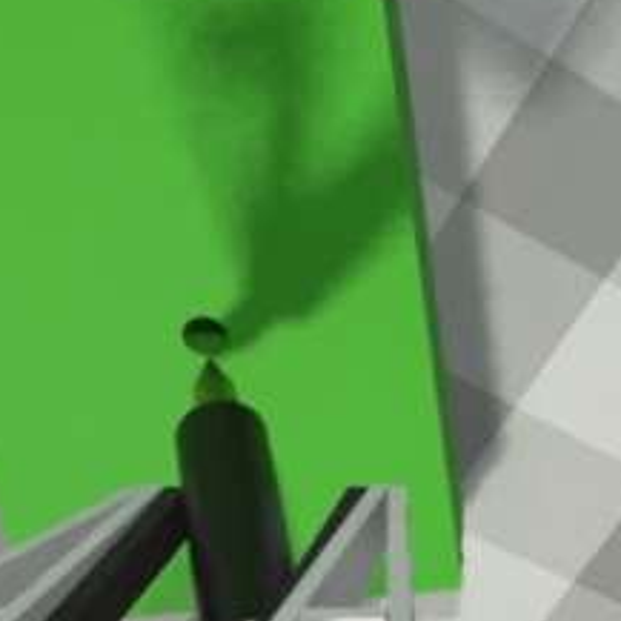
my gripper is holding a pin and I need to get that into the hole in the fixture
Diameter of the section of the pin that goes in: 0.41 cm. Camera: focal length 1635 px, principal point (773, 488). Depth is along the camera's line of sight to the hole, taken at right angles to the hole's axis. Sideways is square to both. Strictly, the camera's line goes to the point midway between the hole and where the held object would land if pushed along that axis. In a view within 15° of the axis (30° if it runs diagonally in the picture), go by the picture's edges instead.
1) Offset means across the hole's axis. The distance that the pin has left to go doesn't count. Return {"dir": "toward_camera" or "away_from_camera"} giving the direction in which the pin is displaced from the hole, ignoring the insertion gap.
{"dir": "away_from_camera"}

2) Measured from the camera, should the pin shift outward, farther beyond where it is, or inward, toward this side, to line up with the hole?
Inward

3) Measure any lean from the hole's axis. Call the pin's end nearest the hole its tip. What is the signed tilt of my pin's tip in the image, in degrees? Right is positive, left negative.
-11°

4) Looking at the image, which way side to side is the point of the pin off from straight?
Left

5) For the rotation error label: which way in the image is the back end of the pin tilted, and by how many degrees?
Right, 11°

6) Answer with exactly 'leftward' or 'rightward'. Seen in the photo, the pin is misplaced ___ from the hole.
rightward
